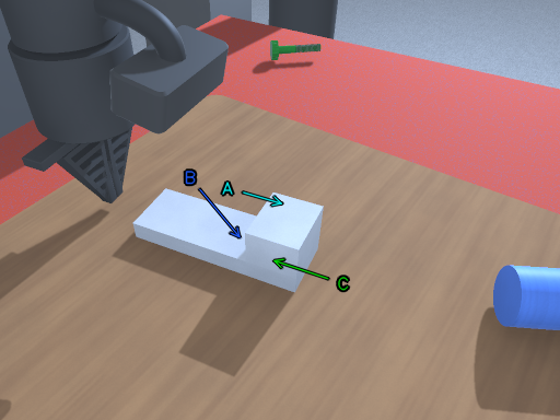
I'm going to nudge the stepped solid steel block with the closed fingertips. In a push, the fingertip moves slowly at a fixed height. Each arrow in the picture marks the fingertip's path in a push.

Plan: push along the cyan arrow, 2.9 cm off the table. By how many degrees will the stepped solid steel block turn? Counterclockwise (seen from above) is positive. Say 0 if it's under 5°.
-6
